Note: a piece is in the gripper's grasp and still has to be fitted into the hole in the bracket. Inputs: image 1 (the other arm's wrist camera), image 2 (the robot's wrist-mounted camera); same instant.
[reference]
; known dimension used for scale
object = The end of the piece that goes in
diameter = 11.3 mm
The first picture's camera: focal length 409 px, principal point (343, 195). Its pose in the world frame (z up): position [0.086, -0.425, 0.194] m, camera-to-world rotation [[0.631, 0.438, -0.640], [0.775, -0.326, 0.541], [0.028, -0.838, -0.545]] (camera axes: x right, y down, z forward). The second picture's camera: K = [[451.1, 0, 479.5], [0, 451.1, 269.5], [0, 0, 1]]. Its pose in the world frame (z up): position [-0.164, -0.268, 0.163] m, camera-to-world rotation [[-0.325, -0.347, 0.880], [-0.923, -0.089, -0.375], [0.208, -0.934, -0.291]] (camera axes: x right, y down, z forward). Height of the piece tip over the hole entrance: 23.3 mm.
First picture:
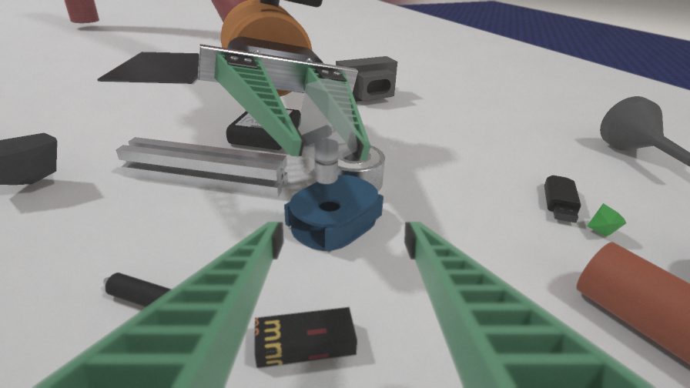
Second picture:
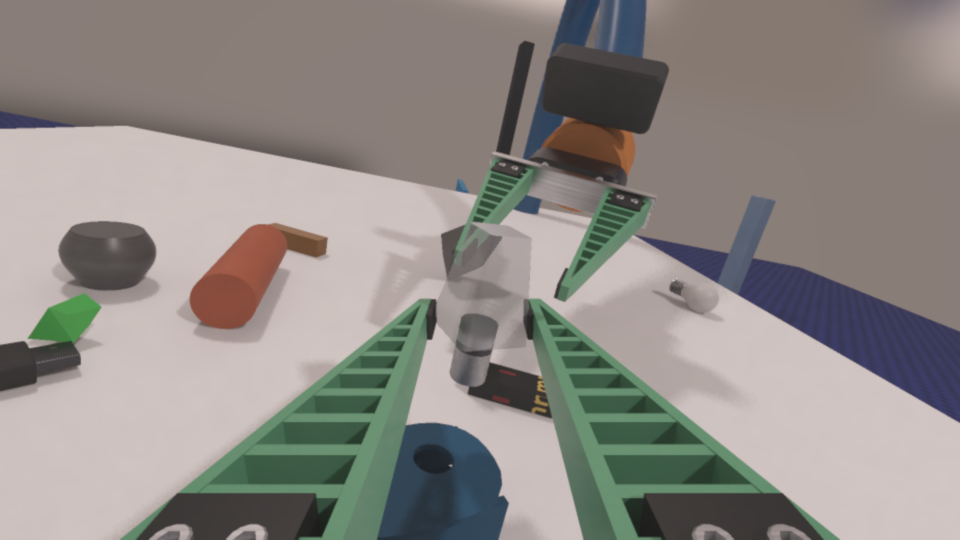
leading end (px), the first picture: (326, 178)
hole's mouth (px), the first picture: (329, 204)
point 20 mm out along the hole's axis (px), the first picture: (330, 173)
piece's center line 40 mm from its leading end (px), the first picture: (326, 100)
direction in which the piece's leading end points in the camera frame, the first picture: [-0.03, 0.84, 0.54]
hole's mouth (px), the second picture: (433, 457)
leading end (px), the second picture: (467, 376)
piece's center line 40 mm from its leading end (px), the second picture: (495, 253)
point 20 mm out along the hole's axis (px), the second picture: (446, 401)
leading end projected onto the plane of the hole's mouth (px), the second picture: (452, 439)
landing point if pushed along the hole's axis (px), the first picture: (326, 216)

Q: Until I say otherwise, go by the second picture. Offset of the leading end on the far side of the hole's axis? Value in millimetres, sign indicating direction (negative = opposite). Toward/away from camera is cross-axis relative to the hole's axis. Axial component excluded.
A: 10.3

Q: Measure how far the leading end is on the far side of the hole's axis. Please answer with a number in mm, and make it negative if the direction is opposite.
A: 10.3

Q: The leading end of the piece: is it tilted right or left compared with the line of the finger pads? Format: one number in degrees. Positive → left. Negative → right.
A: 12

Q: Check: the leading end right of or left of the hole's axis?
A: right

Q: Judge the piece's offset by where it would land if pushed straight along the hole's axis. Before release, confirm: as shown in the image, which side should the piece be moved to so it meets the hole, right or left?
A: Left
